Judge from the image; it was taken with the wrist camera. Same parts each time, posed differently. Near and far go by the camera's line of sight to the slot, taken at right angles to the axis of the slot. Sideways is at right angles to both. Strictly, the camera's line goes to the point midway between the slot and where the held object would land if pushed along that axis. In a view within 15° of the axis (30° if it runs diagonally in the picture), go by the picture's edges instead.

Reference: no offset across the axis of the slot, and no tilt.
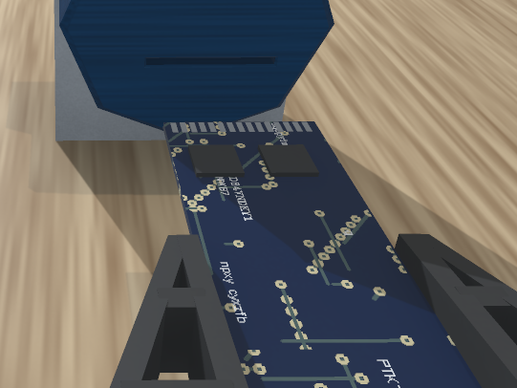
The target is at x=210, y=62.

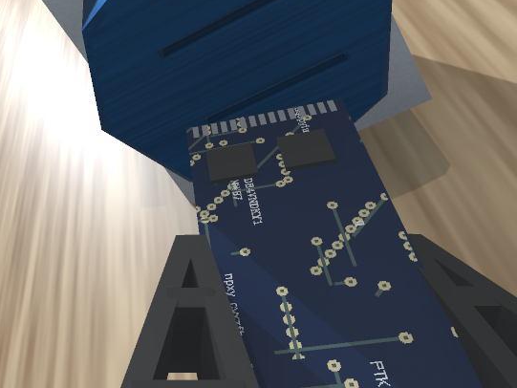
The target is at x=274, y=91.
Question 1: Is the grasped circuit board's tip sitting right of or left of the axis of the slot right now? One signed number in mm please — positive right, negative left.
-4.4
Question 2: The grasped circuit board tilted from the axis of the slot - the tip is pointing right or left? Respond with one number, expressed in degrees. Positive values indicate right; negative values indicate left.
+2
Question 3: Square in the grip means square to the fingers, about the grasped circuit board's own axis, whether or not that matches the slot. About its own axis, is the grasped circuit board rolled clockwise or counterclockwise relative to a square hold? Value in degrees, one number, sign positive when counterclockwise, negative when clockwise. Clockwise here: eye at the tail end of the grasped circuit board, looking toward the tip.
+18
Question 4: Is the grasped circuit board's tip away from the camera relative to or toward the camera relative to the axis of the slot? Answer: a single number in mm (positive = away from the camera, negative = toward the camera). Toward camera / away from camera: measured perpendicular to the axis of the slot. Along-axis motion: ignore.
+1.0
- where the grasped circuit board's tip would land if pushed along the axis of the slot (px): x=256, y=101

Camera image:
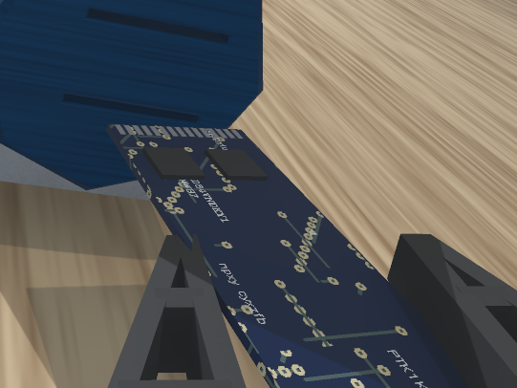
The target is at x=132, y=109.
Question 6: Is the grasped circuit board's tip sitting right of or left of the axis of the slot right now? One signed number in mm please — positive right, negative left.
+6.4
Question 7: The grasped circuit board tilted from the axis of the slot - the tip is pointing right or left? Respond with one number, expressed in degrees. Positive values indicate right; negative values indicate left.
-7
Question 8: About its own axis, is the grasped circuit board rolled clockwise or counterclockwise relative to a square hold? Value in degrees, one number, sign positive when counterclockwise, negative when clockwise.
-13
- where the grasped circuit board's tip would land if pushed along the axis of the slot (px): x=161, y=103

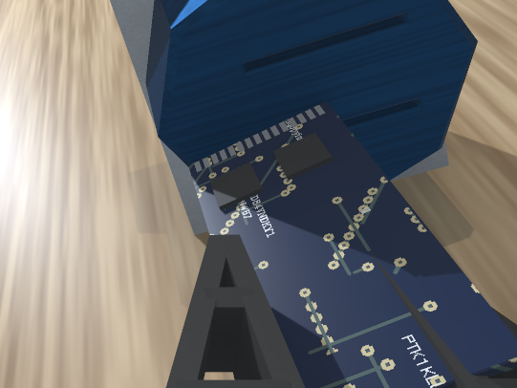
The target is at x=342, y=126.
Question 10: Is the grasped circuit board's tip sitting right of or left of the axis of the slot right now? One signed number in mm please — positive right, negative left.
-16.5
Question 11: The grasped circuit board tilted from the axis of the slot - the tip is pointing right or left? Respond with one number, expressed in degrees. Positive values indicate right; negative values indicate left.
-1
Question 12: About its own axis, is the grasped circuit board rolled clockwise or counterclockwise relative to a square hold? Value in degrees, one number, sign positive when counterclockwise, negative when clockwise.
+30
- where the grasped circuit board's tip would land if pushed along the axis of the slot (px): x=255, y=134

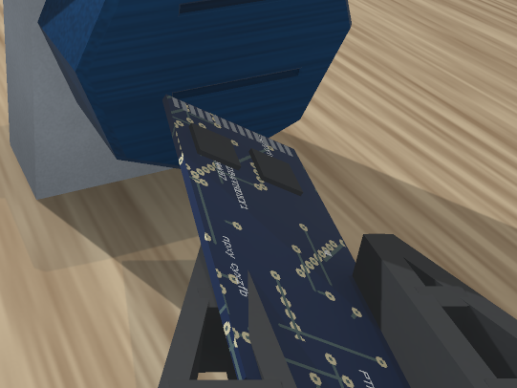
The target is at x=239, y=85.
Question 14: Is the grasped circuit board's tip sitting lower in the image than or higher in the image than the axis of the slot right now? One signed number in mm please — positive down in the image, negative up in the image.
+7.8
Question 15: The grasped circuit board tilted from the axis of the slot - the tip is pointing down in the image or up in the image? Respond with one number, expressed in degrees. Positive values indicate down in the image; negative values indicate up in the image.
-13
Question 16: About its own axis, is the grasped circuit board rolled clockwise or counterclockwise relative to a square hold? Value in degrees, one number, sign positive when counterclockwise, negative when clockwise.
-26
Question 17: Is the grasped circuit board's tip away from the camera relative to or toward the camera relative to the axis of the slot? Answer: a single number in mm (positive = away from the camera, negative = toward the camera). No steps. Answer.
-1.1
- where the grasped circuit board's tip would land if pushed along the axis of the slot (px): x=212, y=108

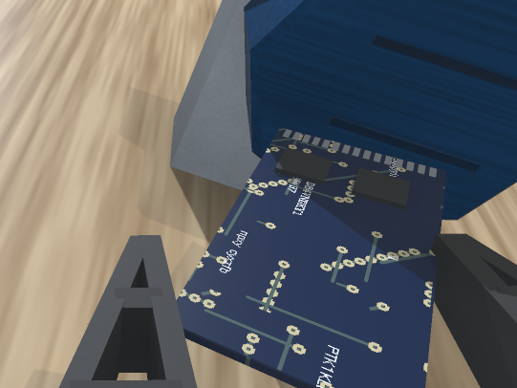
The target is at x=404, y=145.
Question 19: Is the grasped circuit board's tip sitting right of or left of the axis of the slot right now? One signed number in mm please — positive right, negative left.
-8.8
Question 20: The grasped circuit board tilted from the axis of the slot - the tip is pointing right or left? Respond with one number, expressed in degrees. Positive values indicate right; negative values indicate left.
+16
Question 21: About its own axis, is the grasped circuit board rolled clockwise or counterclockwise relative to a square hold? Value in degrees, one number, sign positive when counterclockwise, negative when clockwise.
-2
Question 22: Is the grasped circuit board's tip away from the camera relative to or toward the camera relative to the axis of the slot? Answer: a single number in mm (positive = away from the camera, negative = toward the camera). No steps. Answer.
-7.4
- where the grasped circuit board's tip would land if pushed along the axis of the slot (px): x=351, y=131

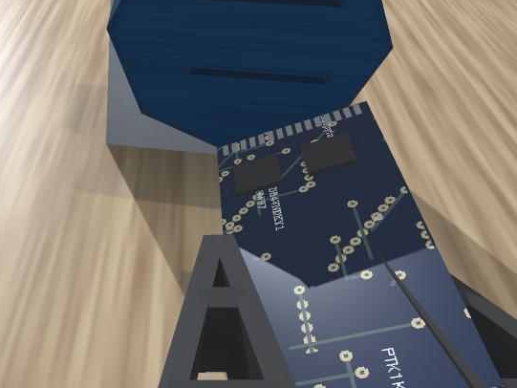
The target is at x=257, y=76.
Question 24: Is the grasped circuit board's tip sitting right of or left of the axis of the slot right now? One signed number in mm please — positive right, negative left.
+4.3
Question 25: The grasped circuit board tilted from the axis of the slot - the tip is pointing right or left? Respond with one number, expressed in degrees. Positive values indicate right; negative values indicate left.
0
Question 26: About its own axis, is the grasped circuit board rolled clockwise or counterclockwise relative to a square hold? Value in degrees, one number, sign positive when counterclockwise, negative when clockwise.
+27
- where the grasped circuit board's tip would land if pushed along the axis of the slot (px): x=275, y=74

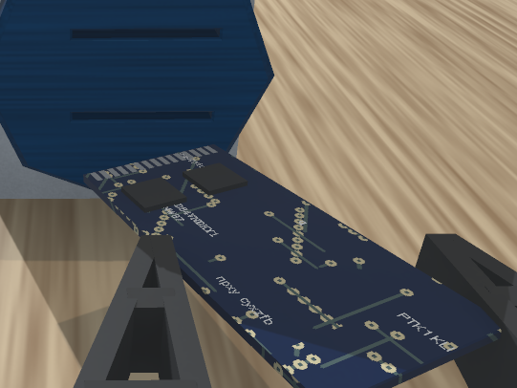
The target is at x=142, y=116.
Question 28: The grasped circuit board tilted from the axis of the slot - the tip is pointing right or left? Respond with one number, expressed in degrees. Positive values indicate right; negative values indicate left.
-25
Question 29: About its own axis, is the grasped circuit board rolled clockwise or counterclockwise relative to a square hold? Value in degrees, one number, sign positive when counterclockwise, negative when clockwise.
+2
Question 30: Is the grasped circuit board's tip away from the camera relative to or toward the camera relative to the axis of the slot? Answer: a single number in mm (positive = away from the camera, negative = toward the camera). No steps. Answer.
+3.0
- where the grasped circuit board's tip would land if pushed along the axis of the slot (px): x=143, y=128
